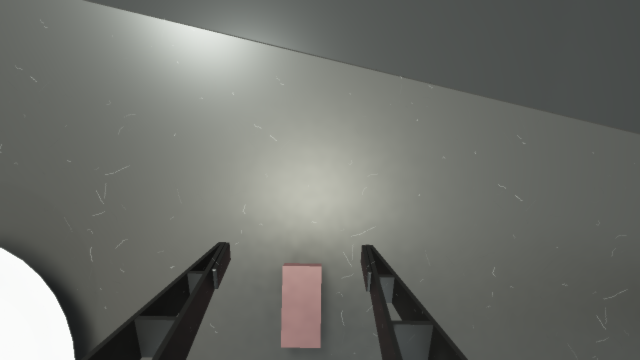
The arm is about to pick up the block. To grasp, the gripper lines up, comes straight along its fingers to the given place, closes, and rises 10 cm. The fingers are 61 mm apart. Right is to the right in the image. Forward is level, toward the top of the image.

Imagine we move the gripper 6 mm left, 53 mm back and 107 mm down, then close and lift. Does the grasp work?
Yes

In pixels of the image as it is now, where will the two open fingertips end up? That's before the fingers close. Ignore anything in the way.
(255, 306) and (336, 308)

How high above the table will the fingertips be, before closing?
11 mm

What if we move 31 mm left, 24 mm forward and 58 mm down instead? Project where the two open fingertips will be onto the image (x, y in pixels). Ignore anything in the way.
(205, 202) and (301, 204)

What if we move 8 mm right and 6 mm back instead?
(246, 263) and (377, 265)

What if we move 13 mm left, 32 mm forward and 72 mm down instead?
(238, 191) and (328, 193)

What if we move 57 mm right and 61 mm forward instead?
(350, 123) and (476, 125)

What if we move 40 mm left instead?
(145, 250) and (276, 253)

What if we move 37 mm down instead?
(246, 243) and (353, 245)

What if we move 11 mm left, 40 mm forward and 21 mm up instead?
(194, 158) and (340, 161)

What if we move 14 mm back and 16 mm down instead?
(237, 274) and (357, 277)
